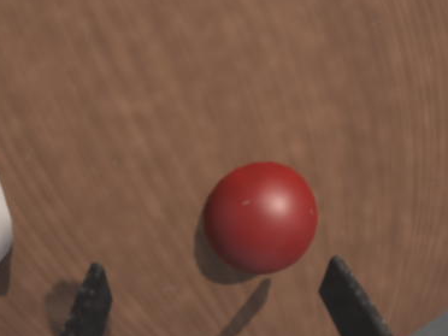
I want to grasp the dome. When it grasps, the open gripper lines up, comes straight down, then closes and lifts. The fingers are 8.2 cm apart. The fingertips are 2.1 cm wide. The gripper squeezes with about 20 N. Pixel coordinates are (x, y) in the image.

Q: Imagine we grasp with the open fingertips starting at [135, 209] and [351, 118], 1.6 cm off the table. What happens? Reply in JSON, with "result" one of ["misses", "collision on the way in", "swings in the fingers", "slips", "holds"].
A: {"result": "misses"}
